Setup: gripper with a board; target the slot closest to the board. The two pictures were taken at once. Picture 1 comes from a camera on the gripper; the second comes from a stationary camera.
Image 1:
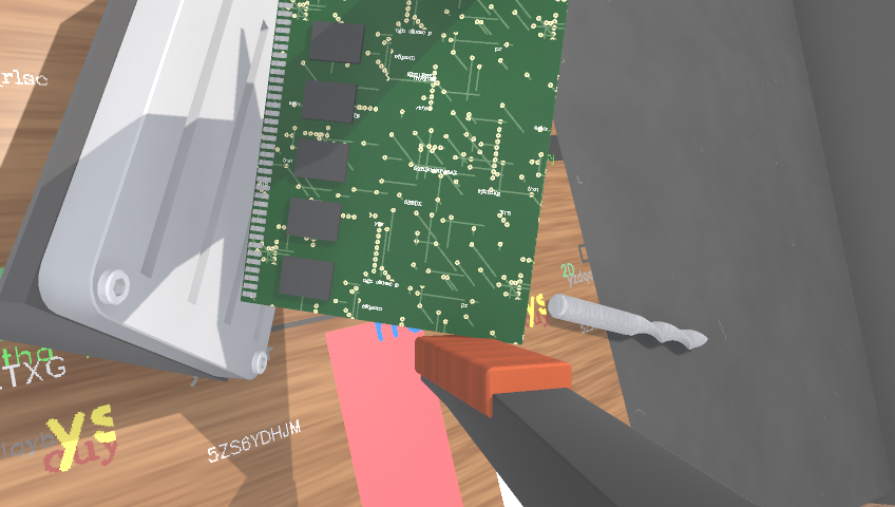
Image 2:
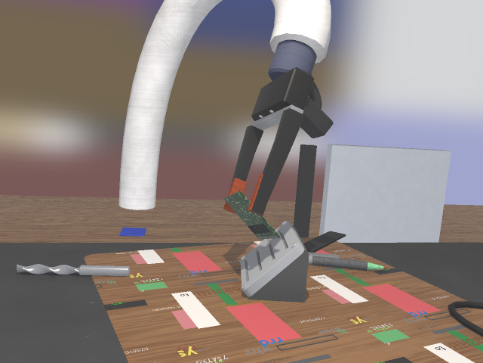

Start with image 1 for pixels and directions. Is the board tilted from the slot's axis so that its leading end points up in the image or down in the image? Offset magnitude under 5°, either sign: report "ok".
ok

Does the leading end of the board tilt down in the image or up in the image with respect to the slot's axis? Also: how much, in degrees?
Up, 3.6°

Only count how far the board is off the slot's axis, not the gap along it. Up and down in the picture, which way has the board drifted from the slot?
Up

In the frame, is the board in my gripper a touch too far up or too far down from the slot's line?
up

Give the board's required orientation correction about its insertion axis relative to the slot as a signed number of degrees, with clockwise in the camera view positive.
21.3°

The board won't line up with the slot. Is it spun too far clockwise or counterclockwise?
It's spun 21.3° too far counterclockwise.

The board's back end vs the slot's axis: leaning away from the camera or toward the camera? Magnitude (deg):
Toward, 2.2°

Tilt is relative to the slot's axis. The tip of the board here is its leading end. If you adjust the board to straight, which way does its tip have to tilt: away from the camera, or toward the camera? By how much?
Toward the camera, 2.2 degrees

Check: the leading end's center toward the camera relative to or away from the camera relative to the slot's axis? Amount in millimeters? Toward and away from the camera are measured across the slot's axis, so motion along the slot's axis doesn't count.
Toward, 5.5 mm

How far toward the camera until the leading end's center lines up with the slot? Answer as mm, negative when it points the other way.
-5.5
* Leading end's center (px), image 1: [262, 140]
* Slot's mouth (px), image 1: [232, 150]
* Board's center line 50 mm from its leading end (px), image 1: [464, 162]
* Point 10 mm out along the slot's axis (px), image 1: [269, 152]
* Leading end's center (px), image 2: [269, 238]
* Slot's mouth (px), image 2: [270, 248]
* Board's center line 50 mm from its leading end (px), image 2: [241, 206]
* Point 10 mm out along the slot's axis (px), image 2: [265, 242]
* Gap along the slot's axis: 10.5 mm
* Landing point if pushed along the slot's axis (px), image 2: [274, 244]
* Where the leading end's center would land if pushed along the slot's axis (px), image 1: [221, 138]
